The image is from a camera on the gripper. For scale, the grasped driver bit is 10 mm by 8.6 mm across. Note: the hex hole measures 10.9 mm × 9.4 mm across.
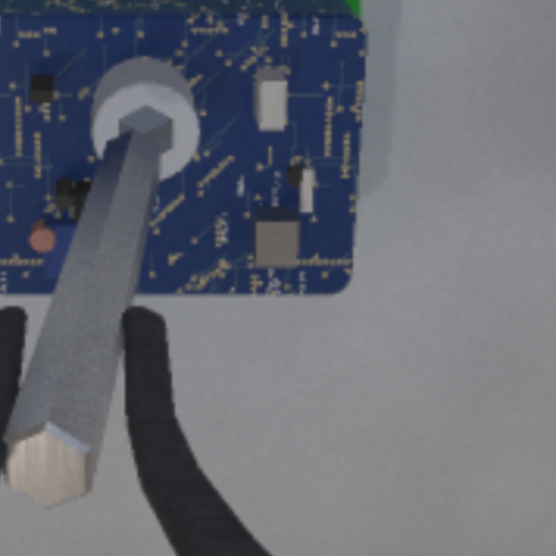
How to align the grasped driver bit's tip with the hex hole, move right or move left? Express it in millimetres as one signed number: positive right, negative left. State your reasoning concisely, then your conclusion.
Tip at (134, 156), hex hole at (146, 134)
Gap along the axis ≈ 13.7 mm
Pushed straight in, it lands at (131, 121)
Its miss has a component of 13.2 px left
Scale that way ≈ 5.83 px/mm
Offset = 13.2 / 5.83 = 2.3 mm
Answer: +2.3
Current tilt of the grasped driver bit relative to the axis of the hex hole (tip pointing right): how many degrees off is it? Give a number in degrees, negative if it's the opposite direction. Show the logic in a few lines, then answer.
Tip at (134, 156)
50 mm back along its center line: (81, 342)
If it were straight, that would be at (147, 345)
The difference has a component of 65.9 px left
At about 8.76 px/mm, that's 65.9 / 8.76 = 7.5 mm
Its back end leans asin(7.5 / 50) = 9° that way, so its tip points right
Answer: +9
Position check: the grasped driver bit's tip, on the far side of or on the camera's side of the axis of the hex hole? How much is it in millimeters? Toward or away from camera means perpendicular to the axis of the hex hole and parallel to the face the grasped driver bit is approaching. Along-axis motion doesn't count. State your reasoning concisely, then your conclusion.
Tip at (134, 156), hex hole at (146, 134)
Gap along the axis ≈ 13.7 mm
Pushed straight in, it lands at (131, 121)
Its miss has a component of 13.5 px towards the camera
Scale that way ≈ 5.41 px/mm
Offset = 13.5 / 5.41 = 2.5 mm
Answer: 2.5 mm to the camera's side
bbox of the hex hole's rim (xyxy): [118, 106, 173, 161]
